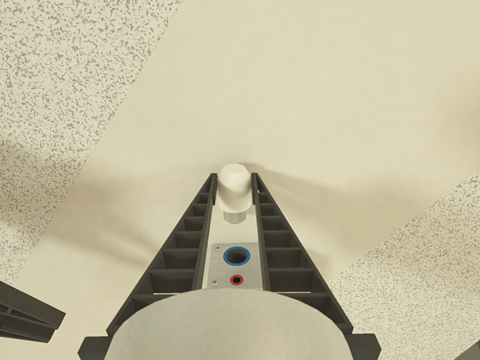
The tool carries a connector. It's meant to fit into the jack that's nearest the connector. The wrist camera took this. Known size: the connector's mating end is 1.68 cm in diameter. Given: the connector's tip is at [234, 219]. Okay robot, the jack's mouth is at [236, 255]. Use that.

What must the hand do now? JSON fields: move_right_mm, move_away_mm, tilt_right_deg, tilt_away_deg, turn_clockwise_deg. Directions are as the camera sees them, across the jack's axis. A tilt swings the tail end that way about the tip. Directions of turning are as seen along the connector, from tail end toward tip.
{"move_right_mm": 0.0, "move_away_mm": -0.2, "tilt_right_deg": -2, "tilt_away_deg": 0, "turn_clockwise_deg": 0}
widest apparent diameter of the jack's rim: 21 px
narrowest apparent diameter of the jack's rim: 15 px
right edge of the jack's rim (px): [247, 255]
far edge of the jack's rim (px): [236, 248]
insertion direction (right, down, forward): [0.03, 0.88, 0.48]
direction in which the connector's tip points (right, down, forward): [0.00, 0.88, 0.48]
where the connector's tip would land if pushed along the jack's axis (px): [236, 255]
